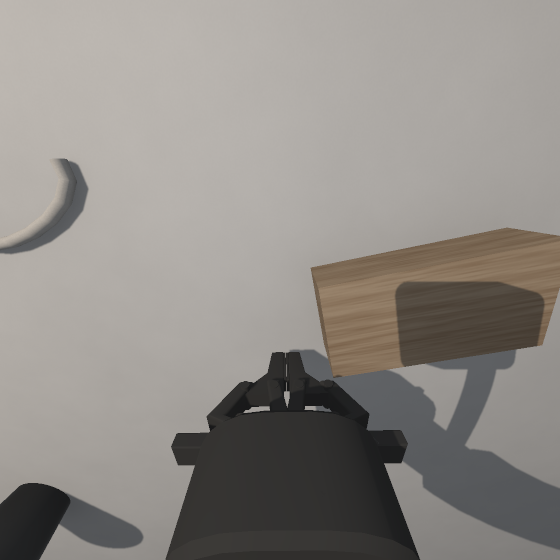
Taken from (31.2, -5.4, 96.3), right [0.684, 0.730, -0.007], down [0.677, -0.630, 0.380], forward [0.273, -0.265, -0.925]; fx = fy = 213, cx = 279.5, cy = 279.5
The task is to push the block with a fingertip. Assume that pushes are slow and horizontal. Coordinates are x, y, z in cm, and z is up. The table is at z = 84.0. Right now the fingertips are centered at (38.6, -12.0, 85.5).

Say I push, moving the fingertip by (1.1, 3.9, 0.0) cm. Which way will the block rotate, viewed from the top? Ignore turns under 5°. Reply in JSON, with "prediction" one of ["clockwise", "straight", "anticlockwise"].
{"prediction": "straight"}

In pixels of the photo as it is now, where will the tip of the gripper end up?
(344, 334)
